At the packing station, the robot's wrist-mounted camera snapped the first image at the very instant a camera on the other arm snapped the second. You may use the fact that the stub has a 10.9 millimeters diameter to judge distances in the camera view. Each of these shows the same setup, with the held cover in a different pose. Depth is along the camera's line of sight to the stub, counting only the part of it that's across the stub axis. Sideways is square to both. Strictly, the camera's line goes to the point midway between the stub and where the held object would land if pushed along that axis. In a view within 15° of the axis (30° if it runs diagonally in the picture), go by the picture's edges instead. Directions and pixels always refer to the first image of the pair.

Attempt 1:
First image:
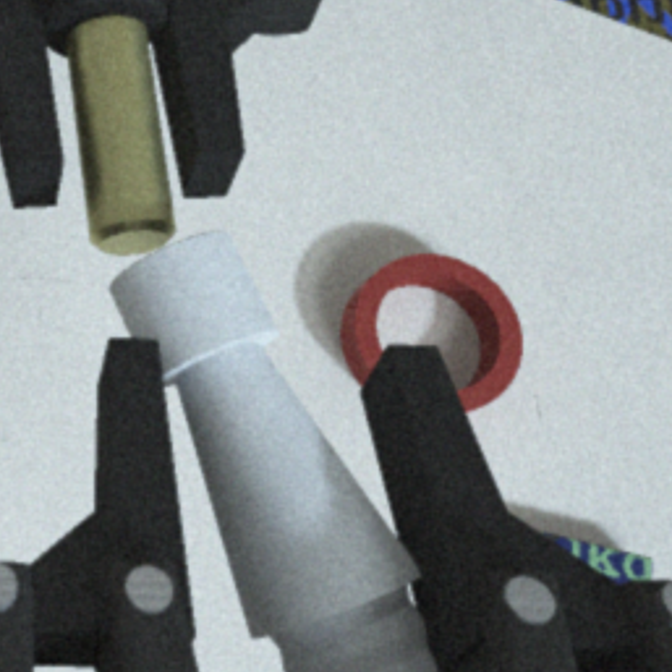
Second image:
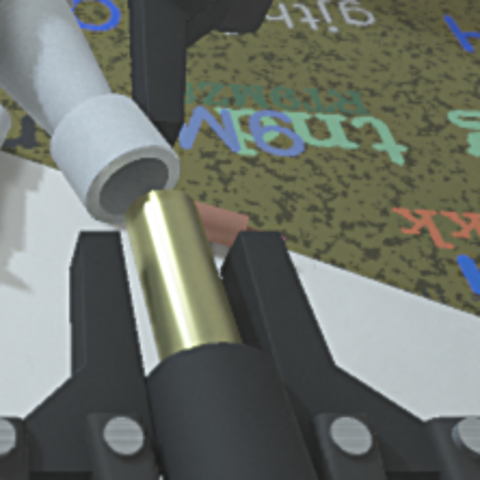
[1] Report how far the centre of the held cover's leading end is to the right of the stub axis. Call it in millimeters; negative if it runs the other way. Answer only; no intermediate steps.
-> 3.8
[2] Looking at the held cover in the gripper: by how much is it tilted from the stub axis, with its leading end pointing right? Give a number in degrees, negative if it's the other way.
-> -17
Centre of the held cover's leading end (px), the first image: [168, 262]
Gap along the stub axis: 3.4 mm

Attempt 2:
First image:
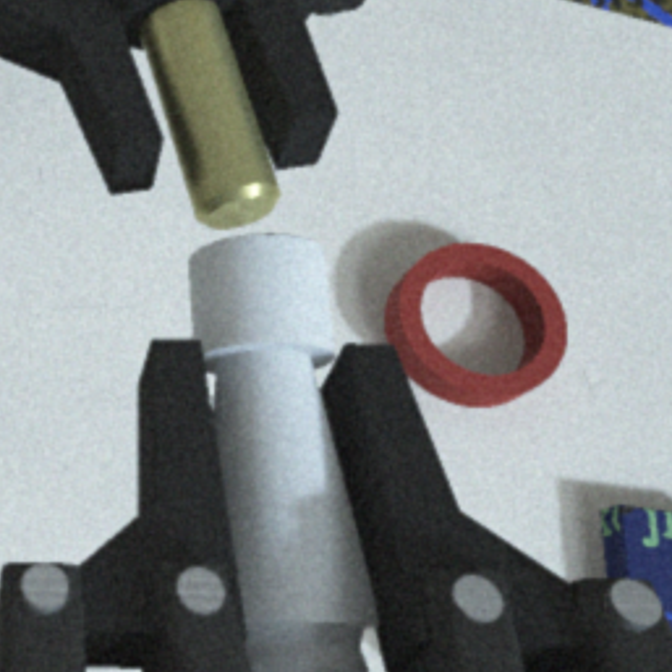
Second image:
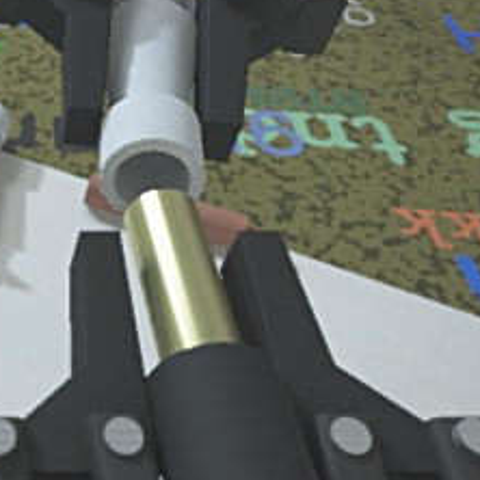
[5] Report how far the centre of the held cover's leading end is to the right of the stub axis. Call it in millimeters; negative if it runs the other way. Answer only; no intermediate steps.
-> 0.0
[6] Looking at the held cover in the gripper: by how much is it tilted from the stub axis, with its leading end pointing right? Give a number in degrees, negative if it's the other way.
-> 12
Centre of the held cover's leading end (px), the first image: [254, 256]
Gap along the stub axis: 6.2 mm

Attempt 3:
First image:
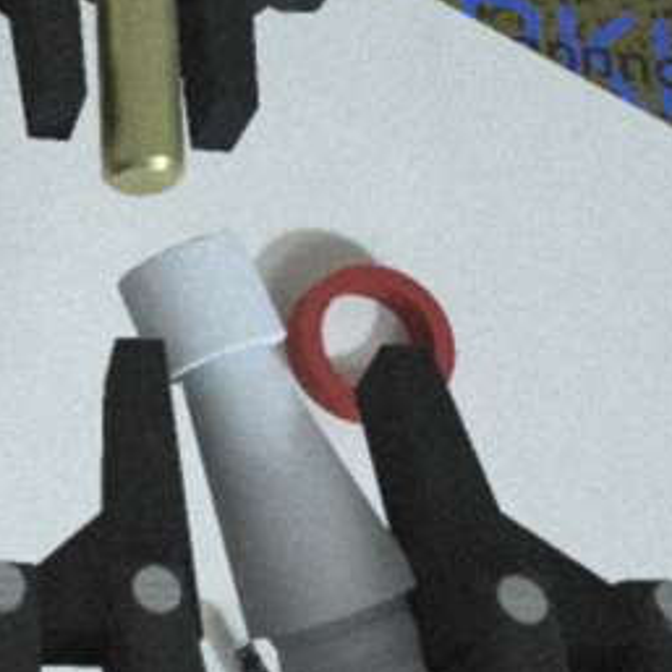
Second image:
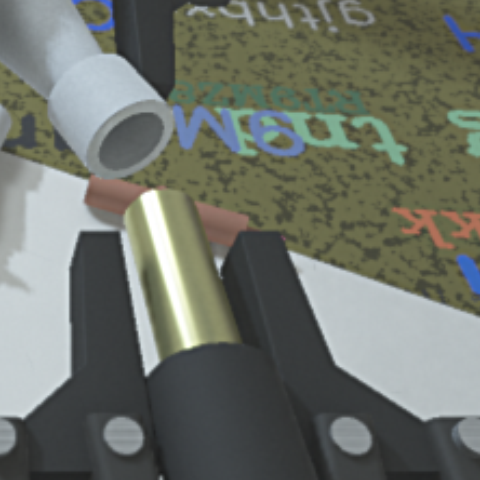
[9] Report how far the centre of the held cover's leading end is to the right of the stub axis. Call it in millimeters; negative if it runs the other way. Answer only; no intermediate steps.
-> 3.6
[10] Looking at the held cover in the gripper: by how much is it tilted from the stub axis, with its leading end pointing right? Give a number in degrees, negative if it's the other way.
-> -20
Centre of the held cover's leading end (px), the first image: [177, 260]
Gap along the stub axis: 12.0 mm

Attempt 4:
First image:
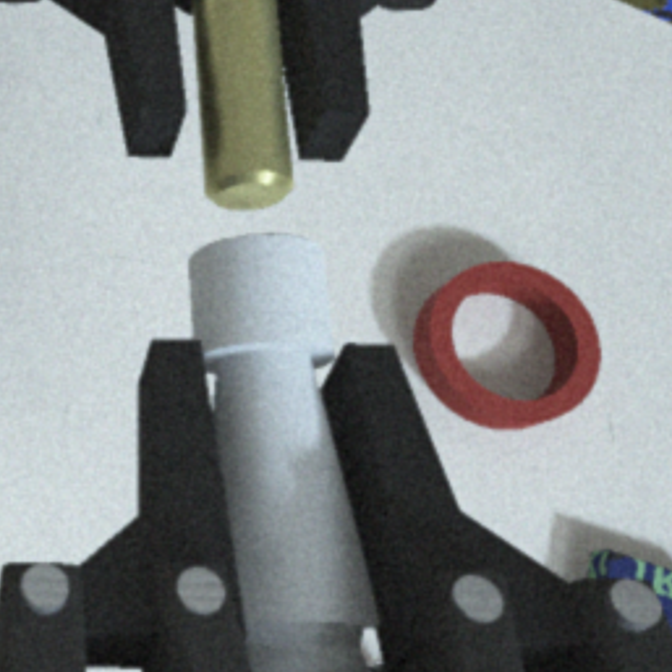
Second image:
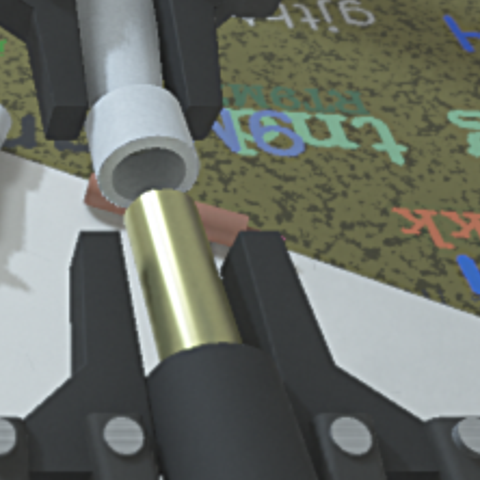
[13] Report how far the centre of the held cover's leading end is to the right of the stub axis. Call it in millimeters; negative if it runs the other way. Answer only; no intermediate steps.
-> 0.0
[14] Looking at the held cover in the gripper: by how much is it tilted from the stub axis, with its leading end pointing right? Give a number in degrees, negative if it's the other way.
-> 0
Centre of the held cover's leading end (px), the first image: [254, 256]
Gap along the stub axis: 7.9 mm
